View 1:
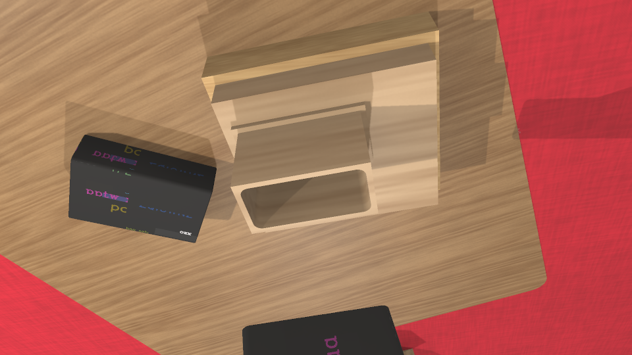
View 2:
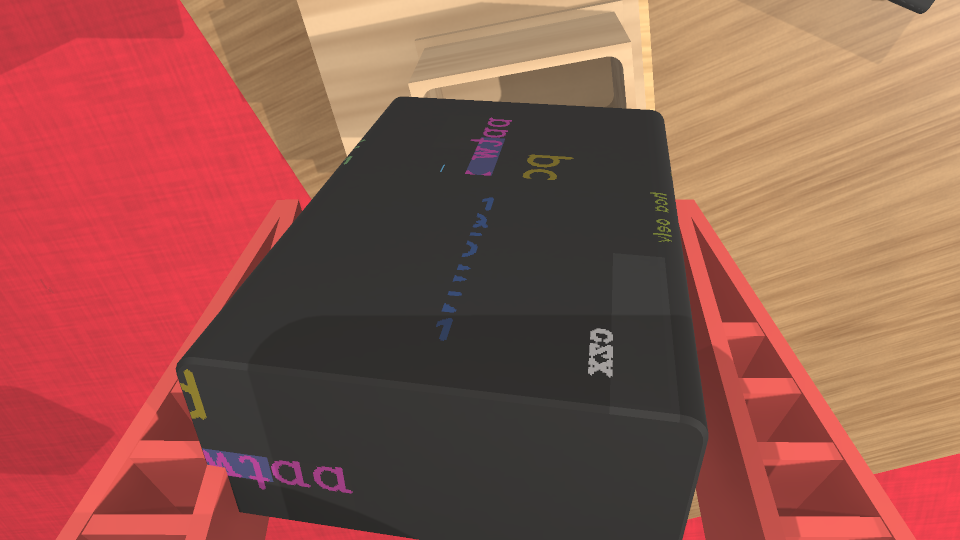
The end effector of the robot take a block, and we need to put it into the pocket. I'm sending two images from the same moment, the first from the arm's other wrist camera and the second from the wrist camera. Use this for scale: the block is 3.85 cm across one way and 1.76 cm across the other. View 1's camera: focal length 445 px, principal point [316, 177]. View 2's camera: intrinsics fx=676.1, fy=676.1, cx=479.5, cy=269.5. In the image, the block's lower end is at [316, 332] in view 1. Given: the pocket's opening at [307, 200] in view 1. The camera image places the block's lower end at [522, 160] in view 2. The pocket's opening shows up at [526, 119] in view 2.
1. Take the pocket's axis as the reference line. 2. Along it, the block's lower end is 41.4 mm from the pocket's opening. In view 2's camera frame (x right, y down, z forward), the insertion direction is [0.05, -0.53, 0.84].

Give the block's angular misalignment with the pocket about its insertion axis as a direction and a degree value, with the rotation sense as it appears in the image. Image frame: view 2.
clockwise 11 deg
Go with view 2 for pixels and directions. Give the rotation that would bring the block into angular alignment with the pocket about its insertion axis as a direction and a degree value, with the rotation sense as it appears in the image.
anticlockwise 11 deg
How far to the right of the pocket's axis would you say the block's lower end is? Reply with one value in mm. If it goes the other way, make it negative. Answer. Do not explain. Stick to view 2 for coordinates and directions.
-1
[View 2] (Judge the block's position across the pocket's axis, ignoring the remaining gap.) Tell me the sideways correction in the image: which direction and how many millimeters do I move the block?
Right, 1 mm
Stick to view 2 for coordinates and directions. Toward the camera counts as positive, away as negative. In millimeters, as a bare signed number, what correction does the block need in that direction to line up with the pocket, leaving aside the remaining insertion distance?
-9
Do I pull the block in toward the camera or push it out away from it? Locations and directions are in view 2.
Push it out away from the camera, 9 mm.
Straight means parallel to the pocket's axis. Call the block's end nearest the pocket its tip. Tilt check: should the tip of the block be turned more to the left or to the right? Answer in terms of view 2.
left
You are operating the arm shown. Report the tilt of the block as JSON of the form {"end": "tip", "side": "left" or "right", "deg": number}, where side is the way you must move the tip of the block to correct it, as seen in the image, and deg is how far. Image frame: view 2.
{"end": "tip", "side": "left", "deg": 7}
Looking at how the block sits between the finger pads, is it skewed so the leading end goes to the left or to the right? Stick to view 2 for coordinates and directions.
Right
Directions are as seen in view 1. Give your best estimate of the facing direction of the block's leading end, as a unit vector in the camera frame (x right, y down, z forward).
[-0.17, -0.65, 0.74]
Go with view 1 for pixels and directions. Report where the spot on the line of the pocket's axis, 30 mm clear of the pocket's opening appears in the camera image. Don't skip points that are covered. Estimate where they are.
[310, 278]
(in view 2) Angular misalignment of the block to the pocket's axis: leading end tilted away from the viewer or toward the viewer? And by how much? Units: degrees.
Toward, 1°
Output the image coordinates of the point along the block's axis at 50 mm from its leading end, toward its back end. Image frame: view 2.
[451, 401]
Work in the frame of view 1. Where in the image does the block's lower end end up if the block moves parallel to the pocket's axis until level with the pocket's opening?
[311, 218]
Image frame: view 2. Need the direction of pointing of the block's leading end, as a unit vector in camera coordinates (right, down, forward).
[0.17, -0.54, 0.82]
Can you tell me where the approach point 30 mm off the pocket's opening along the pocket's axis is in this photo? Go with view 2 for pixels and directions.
[527, 181]
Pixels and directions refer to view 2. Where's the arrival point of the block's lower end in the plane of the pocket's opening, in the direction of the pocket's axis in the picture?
[521, 77]
